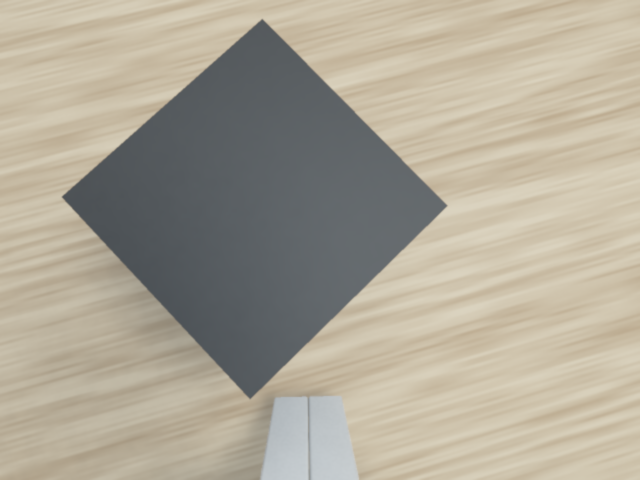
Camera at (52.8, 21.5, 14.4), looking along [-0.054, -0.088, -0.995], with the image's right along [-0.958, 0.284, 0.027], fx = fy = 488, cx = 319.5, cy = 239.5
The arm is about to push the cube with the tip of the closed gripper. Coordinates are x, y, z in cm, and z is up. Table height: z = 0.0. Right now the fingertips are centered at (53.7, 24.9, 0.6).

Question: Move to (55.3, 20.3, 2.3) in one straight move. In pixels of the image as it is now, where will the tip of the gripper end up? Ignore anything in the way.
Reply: (191, 273)

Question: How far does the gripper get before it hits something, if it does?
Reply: About 1.2 cm
